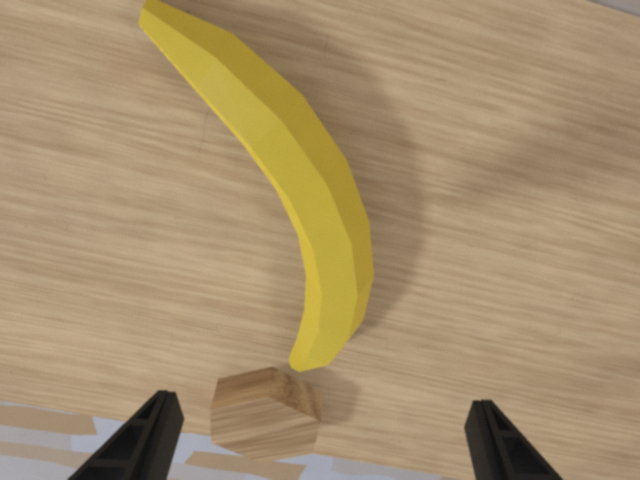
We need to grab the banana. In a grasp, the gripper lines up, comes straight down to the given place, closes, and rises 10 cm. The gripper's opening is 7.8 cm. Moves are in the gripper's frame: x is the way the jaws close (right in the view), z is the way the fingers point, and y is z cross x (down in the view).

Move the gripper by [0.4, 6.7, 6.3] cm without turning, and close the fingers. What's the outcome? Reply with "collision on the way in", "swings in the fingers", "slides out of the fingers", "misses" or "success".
slides out of the fingers
